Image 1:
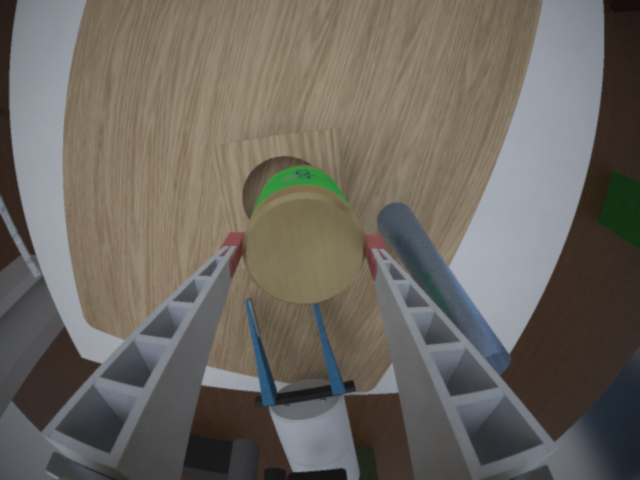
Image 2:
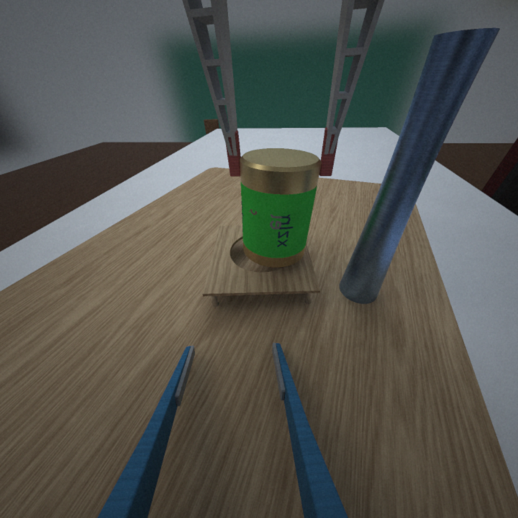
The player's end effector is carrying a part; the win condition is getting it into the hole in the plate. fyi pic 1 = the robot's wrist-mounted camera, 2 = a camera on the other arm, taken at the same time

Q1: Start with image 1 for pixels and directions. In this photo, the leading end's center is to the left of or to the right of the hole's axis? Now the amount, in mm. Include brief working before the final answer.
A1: Leading end at (300, 203), hole at (285, 199)
Gap along the axis ≈ 3.0 mm
Pushed straight in, it lands at (301, 202)
Its miss has a component of 16.2 px to the right
Scale that way ≈ 1.52 px/mm
Offset = 16.2 / 1.52 = 10.7 mm
=> 10.7 mm right
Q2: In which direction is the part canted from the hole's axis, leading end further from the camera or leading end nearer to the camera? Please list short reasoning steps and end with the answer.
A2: Leading end at (300, 203)
50 mm back along its center line: (303, 233)
If it were straight, that would be at (298, 236)
The difference has a component of 4.2 px nearer to the camera
At about 1.85 px/mm, that's 4.2 / 1.85 = 2.3 mm
Its rear end leans asin(2.3 / 50) = 3° that way, so its leading end points further from the camera
=> Further
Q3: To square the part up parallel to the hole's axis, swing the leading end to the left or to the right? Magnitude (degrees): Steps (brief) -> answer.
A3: Leading end at (300, 203)
50 mm back along its center line: (303, 233)
If it were straight, that would be at (298, 236)
The difference has a component of 4.1 px to the right
At about 2.04 px/mm, that's 4.1 / 2.04 = 2.0 mm
Its rear end leans asin(2.0 / 50) = 2° that way, so its leading end points to the left
=> 2° right
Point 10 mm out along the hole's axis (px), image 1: (283, 204)
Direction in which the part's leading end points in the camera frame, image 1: [-0.09, -0.41, 0.91]
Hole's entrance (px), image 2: (262, 249)
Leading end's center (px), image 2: (273, 249)
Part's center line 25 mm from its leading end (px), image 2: (275, 223)
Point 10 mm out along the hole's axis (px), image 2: (261, 240)
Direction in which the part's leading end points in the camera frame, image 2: [-0.02, 0.78, 0.63]
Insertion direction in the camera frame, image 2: [0.04, 0.76, 0.65]
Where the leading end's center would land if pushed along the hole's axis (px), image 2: (273, 251)
